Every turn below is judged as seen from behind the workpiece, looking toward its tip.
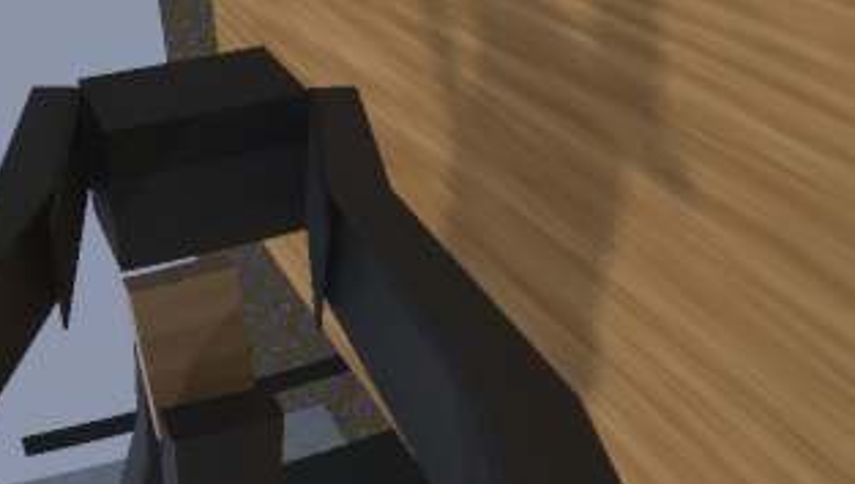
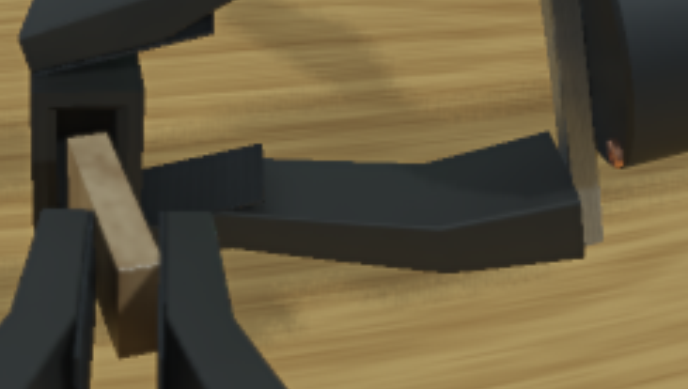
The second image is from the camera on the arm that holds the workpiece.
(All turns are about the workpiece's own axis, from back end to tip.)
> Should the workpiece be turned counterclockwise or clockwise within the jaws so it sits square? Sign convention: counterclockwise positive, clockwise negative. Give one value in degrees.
+0.7

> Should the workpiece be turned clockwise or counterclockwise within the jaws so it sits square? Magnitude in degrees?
0.7° counterclockwise
